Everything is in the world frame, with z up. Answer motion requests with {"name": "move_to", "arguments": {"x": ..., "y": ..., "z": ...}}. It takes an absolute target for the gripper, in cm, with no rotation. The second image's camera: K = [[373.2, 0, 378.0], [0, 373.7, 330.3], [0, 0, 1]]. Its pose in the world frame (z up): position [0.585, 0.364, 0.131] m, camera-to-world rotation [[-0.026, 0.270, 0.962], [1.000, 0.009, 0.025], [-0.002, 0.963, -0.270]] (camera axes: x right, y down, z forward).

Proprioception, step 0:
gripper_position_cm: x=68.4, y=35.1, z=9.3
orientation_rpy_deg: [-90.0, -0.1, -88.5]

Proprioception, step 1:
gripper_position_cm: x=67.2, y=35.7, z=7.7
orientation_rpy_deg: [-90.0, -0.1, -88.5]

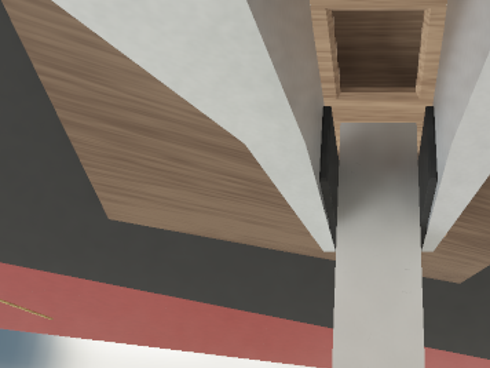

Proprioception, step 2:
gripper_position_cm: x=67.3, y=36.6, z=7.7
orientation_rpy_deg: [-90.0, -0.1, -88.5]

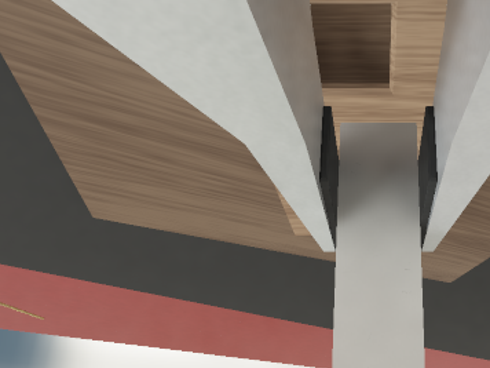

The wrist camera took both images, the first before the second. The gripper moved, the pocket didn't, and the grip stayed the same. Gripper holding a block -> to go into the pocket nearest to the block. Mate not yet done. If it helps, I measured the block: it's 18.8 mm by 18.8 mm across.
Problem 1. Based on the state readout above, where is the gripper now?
x=67.3, y=36.6, z=7.7
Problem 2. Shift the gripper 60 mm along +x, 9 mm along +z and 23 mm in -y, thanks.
{"name": "move_to", "arguments": {"x": 73.3, "y": 34.3, "z": 8.6}}
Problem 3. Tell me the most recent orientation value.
[-90.0, -0.1, -88.5]
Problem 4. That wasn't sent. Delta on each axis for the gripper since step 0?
x=-1.1, y=1.5, z=-1.6
